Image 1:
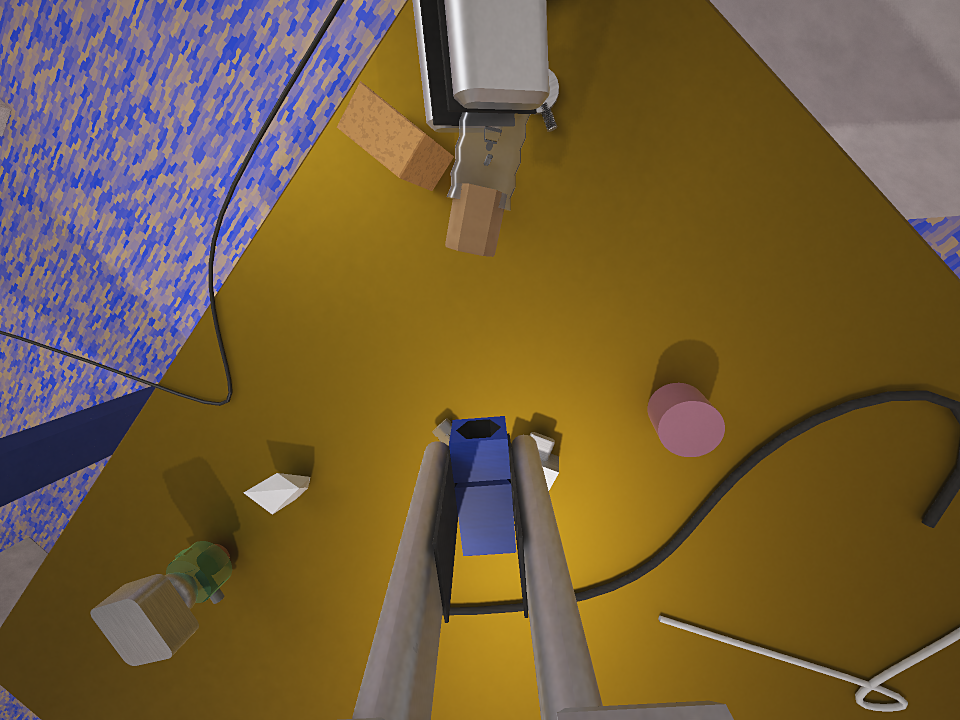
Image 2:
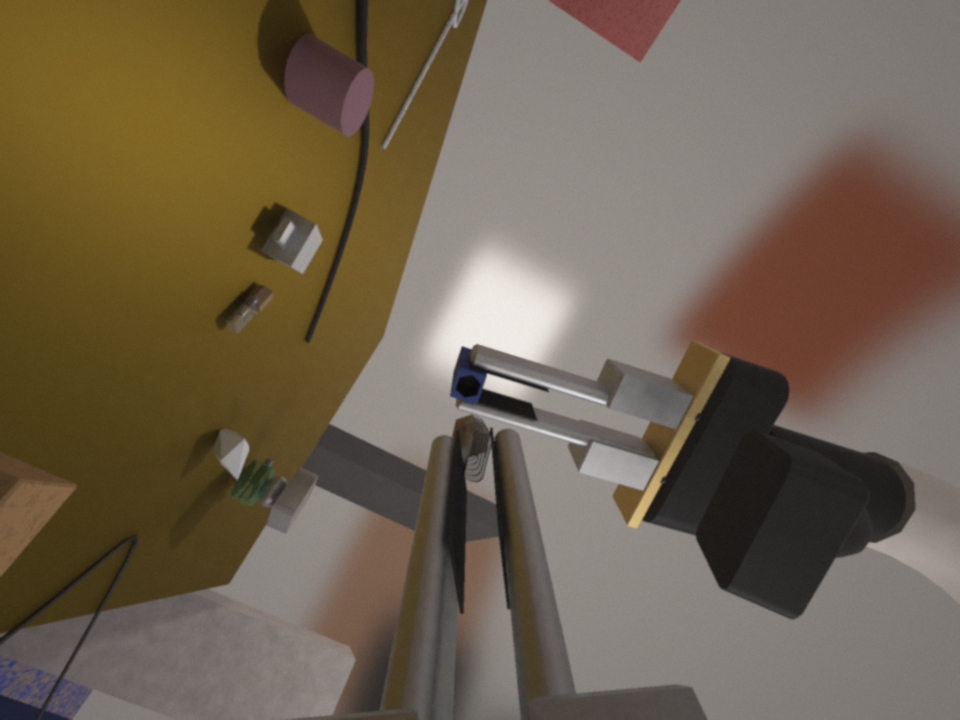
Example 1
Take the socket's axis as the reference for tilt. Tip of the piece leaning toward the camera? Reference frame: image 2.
No
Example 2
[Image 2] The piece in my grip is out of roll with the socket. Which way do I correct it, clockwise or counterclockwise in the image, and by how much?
Clockwise, by 4°.
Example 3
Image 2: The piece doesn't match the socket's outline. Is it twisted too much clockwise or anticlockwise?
anticlockwise
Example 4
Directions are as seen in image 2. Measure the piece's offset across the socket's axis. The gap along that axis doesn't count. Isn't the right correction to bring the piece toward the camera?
No
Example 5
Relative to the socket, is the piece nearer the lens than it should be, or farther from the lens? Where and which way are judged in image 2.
Nearer
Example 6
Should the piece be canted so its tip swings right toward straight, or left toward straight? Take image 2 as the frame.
Right
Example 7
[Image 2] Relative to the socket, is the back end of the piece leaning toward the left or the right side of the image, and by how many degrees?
Toward the right side, 5 degrees
